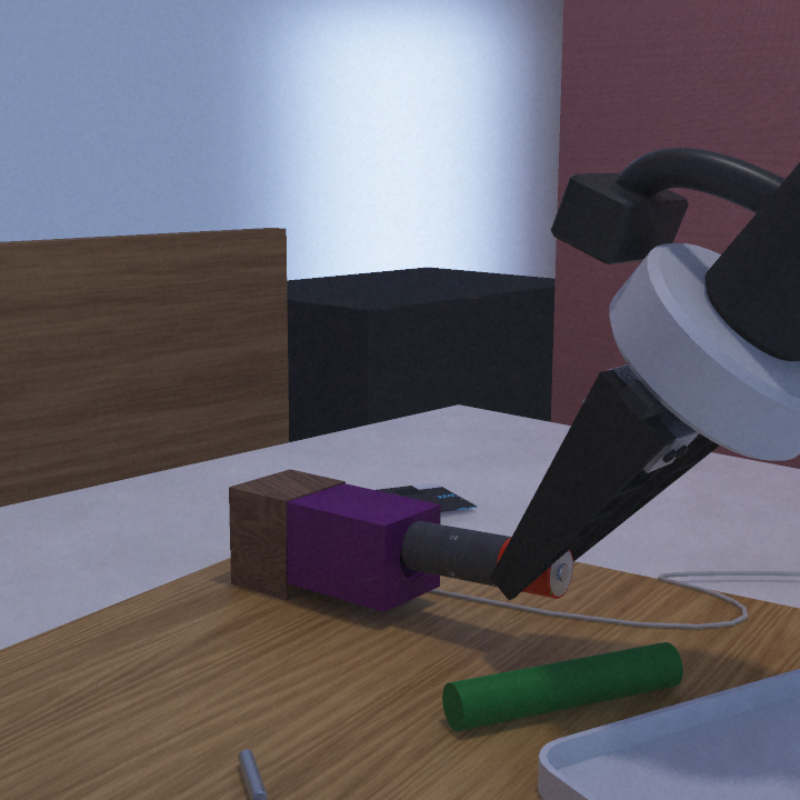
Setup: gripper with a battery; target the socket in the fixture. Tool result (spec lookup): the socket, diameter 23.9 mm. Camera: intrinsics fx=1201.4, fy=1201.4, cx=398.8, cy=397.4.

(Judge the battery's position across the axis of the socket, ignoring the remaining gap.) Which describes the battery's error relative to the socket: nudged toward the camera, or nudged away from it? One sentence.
It's nudged toward the camera.
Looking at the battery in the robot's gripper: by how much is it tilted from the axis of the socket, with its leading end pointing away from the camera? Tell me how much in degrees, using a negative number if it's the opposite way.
-1
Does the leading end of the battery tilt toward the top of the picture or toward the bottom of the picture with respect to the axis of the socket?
down
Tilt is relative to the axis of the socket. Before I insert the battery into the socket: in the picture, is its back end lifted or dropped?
Lifted
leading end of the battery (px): [415, 545]
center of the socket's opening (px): [417, 552]
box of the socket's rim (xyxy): [400, 525, 433, 579]
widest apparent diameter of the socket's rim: 56 px
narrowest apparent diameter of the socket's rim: 31 px
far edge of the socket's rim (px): [431, 556]
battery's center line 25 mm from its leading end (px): [465, 554]
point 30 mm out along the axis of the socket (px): [474, 566]
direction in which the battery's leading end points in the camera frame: [-0.81, -0.08, 0.58]
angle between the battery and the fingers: 49 deg
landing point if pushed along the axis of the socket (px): [410, 544]
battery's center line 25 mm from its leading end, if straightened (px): [463, 557]
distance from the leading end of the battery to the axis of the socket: 6.8 mm
